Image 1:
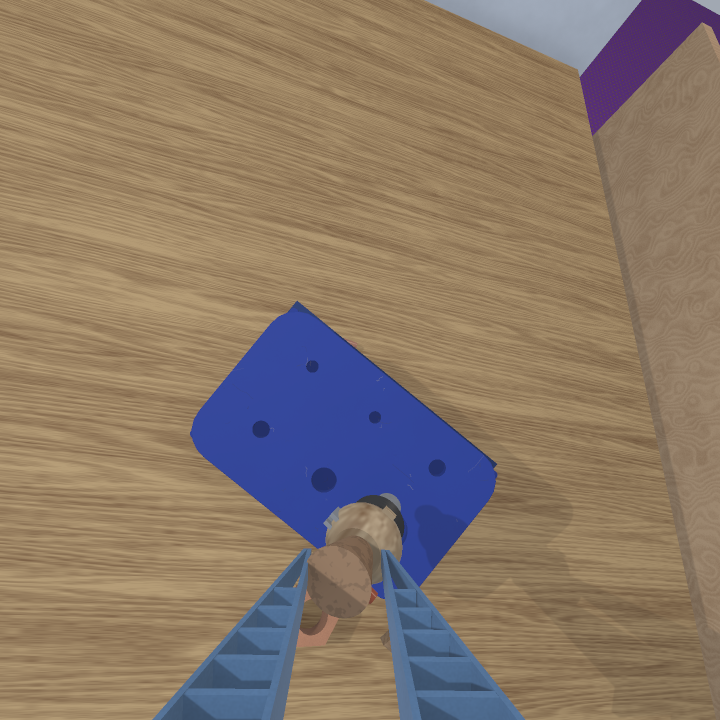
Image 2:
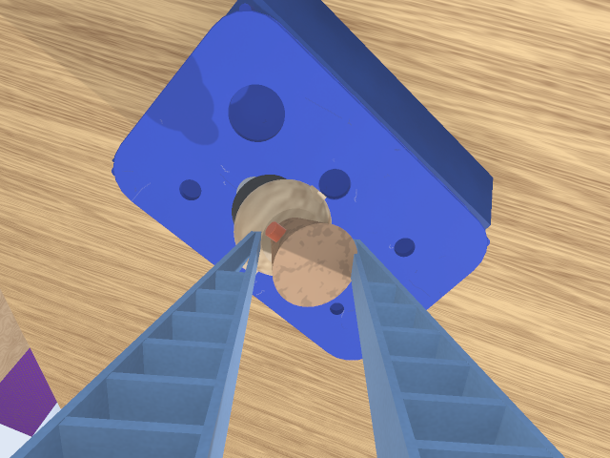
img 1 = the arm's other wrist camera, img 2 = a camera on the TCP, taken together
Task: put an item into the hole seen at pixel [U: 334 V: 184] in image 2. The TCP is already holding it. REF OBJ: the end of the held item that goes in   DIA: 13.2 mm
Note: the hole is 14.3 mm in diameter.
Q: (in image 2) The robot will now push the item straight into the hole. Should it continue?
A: No. Swing the item's back end 20° left, pivoting on its tip. Shift the item 34.2 mm right and 4.2 mm to the far side. Then guide it straight in.
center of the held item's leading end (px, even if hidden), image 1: (388, 505)
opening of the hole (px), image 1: (323, 480)
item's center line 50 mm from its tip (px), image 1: (354, 555)
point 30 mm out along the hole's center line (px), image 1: (319, 498)
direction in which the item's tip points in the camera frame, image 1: [0.32, -0.03, 0.95]
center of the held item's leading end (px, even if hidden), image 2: (252, 192)
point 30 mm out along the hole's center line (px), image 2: (339, 207)
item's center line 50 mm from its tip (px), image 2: (294, 240)
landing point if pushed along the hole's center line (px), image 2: (259, 171)
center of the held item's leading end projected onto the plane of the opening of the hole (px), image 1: (383, 486)
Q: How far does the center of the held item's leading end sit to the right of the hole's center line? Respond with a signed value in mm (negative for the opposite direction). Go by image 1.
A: +34.1
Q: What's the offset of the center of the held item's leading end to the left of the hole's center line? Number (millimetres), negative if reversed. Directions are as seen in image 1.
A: -34.1
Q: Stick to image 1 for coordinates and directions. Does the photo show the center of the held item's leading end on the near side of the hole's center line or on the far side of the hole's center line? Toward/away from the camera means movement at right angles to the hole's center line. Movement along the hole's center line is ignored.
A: far side
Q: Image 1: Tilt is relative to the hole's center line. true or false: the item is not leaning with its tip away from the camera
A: true
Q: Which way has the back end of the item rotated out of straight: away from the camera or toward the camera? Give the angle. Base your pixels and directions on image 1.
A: Away from the camera, 2°
